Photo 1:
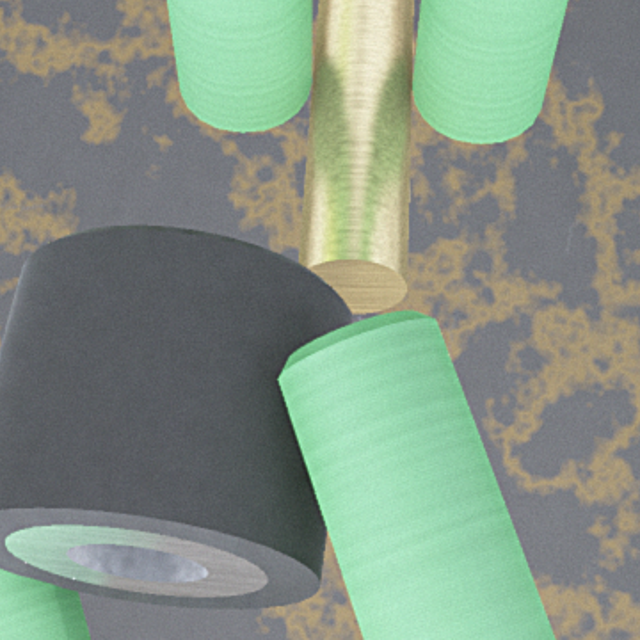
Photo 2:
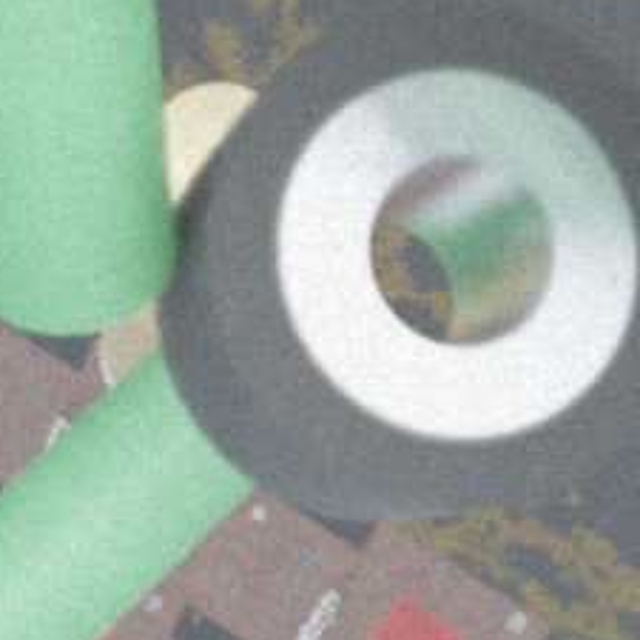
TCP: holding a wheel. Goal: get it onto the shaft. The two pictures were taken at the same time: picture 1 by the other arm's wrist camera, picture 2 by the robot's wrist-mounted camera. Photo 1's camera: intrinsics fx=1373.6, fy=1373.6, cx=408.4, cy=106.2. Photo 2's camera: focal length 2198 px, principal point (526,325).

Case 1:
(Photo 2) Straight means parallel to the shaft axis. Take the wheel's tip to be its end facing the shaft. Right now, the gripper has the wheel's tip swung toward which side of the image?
Left

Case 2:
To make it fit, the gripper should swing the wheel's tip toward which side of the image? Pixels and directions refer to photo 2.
Right

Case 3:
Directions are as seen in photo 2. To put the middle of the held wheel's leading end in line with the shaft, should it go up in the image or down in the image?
up

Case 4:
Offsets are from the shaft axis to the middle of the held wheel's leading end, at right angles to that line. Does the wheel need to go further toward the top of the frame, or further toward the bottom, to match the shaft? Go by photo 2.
Further toward the top

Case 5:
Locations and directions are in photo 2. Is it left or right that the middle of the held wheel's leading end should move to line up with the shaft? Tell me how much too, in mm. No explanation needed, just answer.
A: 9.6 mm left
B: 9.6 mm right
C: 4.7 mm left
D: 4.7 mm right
A

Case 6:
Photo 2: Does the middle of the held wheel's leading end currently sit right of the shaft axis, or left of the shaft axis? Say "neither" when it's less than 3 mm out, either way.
right

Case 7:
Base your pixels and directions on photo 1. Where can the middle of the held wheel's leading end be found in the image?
(190,298)

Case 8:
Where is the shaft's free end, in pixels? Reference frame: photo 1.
(351,287)

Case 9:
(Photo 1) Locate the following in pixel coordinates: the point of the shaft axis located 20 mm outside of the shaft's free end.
(340,519)

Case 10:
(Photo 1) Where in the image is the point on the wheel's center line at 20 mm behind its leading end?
(142,539)

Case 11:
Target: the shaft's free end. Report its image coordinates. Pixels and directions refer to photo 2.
(220,156)

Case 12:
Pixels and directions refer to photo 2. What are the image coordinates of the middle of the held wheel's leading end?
(372,302)

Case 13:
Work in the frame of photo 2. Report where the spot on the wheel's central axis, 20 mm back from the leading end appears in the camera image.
(453,256)

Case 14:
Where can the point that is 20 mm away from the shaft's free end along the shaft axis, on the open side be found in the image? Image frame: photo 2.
(236,87)

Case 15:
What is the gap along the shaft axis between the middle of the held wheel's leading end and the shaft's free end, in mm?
1.6 mm

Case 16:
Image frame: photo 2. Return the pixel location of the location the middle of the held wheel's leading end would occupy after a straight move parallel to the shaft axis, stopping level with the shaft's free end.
(369,305)

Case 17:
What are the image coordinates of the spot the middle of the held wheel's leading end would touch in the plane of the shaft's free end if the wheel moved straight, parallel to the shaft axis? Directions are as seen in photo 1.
(192,281)

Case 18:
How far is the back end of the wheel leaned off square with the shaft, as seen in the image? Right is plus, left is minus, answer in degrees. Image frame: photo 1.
-4°

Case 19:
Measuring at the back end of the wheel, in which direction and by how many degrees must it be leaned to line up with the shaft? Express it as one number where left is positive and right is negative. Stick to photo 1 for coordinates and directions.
-4°
